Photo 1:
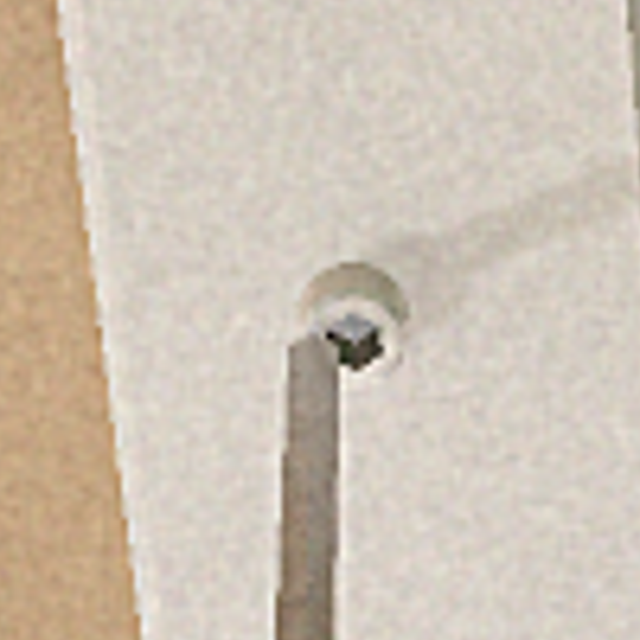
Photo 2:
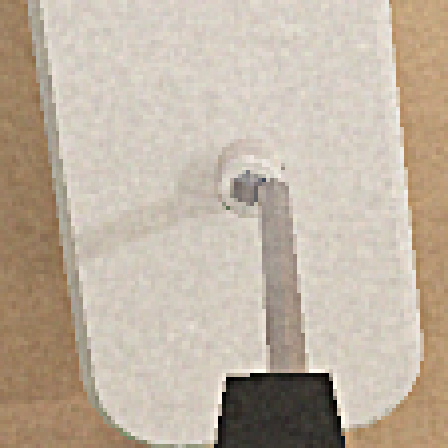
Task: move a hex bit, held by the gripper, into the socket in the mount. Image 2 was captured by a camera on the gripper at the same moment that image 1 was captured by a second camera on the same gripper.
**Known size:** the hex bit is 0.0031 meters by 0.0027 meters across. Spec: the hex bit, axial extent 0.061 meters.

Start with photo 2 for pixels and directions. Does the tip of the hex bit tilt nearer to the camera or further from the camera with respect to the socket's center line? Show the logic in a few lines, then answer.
If it were straight, the hex bit would be seen about 27° from end-on
It's seen about 24° from end-on
Its rear end leans 27 - 24 = 3° nearer to the camera, so its tip points further from the camera
=> Further
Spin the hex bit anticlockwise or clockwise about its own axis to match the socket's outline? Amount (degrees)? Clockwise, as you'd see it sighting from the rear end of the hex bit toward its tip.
Hard to tell from this view: probably between 4 degrees clockwise and 24 degrees anticlockwise. A closer look or another angle would help.
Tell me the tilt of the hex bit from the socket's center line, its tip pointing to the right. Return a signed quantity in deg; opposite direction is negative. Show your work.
Tip at (273, 193)
20 mm back along its center line: (282, 304)
If it were straight, that would be at (276, 320)
The difference has a component of 6.3 px to the right
At about 13.4 px/mm, that's 6.3 / 13.4 = 0.5 mm
Its rear end leans asin(0.5 / 20) = 1° that way, so its tip points to the left
=> -1
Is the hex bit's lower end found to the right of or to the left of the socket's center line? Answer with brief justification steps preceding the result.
Tip at (273, 193), socket at (249, 188)
Gap along the axis ≈ 1.3 mm
Pushed straight in, it lands at (273, 186)
Its miss has a component of 24.7 px to the right
Scale that way ≈ 11.55 px/mm
Offset = 24.7 / 11.55 = 2.1 mm
=> Right
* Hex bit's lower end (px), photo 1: (313, 356)
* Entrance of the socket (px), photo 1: (353, 342)
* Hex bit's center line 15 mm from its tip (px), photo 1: (309, 513)
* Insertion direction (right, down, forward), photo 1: [-0.02, -0.22, 0.98]
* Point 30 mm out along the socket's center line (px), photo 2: (247, 391)
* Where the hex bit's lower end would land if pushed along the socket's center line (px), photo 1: (313, 346)
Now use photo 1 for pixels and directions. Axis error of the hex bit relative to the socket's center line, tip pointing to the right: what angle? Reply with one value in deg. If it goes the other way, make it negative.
+1
